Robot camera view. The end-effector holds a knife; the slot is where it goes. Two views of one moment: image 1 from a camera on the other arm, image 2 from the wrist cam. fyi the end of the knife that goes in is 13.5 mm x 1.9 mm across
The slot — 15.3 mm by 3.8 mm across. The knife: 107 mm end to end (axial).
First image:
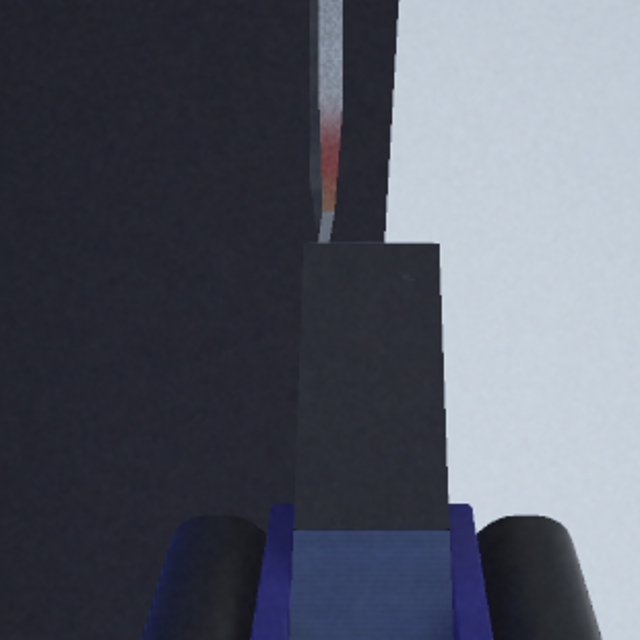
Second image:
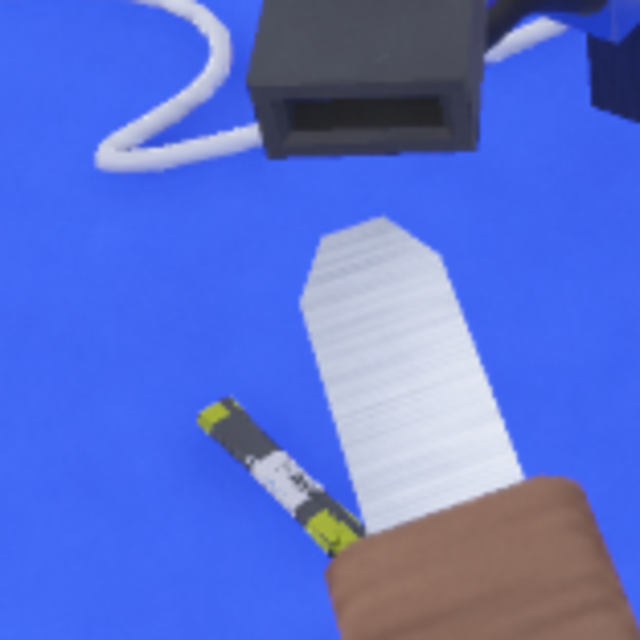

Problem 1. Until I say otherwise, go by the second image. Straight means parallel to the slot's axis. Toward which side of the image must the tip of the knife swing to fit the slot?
Right
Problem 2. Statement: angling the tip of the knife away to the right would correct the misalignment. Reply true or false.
true
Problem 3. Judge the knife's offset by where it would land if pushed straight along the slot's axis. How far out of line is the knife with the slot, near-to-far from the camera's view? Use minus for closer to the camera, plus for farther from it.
+3.9 mm
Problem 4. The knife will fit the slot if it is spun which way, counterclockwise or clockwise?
clockwise
